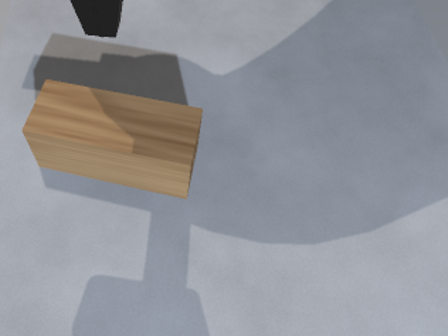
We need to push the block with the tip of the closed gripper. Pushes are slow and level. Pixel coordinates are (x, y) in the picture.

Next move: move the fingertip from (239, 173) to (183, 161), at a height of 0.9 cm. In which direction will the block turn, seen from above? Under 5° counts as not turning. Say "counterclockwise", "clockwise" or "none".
none
